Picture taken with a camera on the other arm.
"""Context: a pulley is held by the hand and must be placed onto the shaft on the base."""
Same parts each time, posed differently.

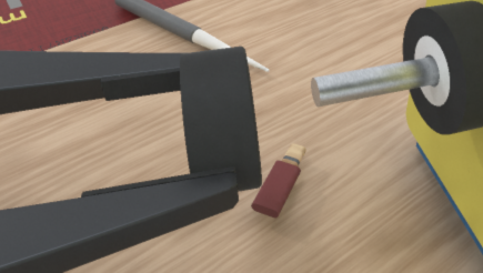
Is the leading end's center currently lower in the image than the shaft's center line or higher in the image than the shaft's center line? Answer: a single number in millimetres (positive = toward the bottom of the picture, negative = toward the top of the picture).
3
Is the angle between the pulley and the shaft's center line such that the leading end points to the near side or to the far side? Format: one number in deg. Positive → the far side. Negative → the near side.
-7
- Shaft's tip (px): x=315, y=92

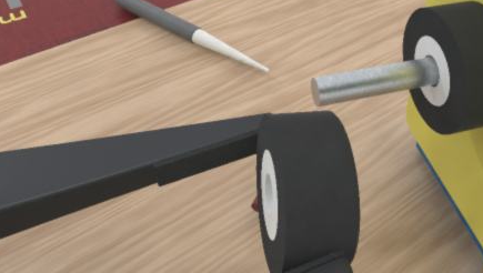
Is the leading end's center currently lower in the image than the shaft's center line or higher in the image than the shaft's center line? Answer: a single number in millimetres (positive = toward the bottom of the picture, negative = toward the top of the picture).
28
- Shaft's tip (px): x=315, y=92

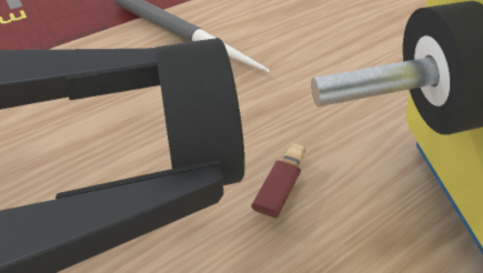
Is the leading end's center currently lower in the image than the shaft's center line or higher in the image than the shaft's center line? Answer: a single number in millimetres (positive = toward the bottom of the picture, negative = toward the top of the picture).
0
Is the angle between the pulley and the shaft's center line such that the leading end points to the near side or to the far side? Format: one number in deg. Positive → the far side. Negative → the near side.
0
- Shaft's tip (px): x=315, y=92

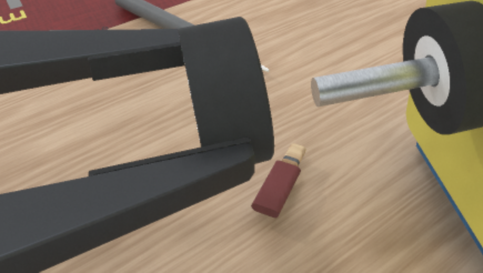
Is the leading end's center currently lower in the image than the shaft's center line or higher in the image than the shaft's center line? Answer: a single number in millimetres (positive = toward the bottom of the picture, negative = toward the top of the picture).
-5
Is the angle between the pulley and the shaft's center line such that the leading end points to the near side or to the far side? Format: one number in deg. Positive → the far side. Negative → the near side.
-3
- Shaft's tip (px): x=315, y=92

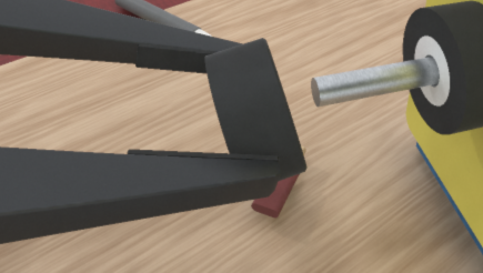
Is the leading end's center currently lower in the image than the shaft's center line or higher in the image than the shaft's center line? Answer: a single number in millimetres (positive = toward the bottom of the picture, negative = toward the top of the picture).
1
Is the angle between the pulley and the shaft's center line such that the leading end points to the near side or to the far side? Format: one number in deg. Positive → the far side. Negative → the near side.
-11
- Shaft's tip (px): x=315, y=92

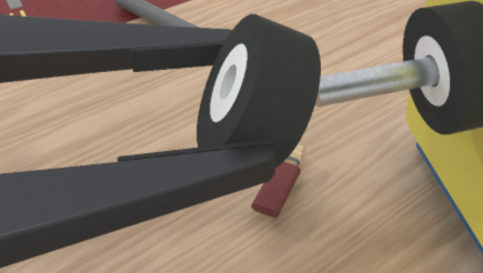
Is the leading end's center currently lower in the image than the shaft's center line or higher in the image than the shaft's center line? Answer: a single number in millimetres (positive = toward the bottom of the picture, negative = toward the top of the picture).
1
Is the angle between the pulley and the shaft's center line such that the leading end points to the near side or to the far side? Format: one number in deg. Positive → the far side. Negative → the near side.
15
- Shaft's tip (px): x=315, y=92

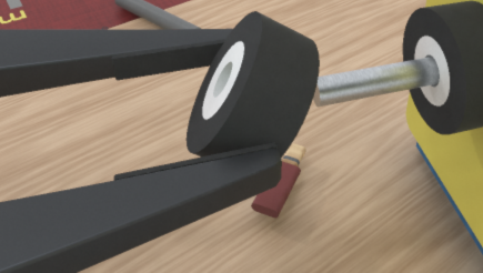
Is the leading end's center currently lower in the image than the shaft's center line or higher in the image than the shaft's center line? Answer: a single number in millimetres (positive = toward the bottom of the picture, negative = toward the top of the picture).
2
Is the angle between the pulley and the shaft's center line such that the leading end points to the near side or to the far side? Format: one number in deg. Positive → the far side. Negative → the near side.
14
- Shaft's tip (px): x=315, y=92
